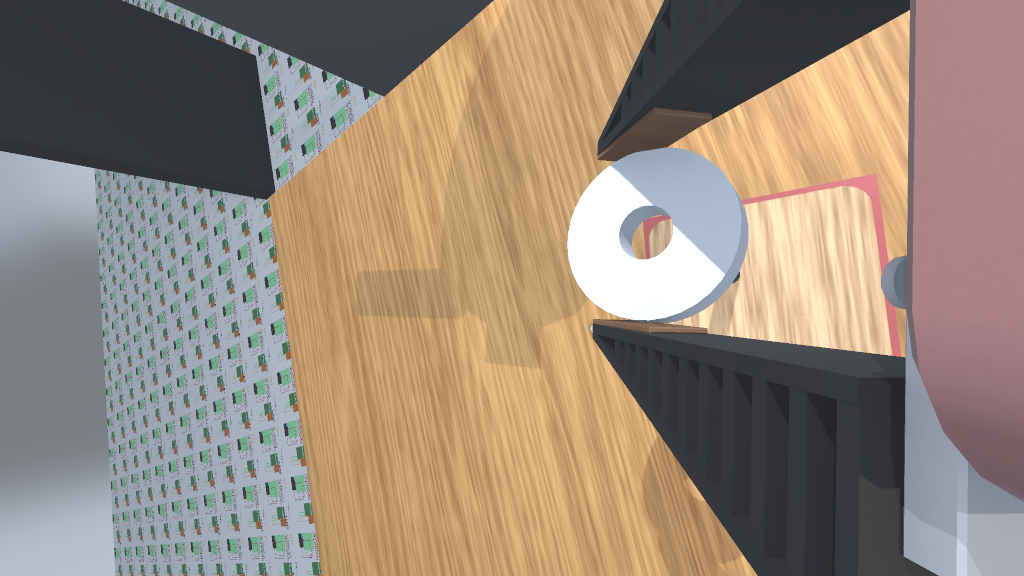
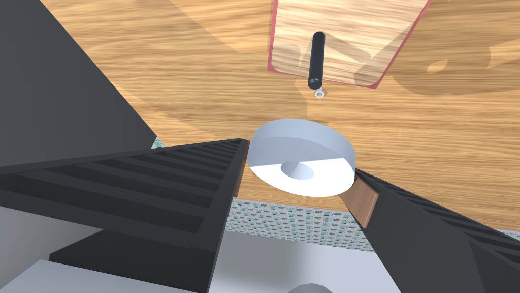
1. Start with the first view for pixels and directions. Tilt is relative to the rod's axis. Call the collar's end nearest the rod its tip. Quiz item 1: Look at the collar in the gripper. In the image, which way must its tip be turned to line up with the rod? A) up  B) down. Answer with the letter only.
A

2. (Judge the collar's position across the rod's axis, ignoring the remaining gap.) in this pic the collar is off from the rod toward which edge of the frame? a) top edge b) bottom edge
a

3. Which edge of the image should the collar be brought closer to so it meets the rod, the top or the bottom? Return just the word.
bottom

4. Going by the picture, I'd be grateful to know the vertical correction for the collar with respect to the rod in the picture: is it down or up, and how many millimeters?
Down, 4.3 mm
